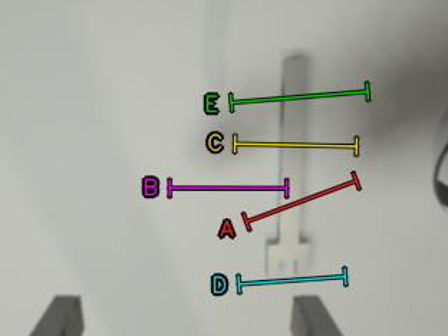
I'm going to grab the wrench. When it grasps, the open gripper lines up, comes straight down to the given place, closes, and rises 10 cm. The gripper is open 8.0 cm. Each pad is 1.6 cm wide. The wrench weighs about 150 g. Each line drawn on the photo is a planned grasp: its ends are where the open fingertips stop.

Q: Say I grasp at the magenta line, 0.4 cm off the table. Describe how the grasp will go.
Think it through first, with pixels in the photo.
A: Open fingertips: (169, 188) and (286, 188)
Way in: a finger hits the wrench at (288, 200).
Answer: A finger hits the wrench on the way in.
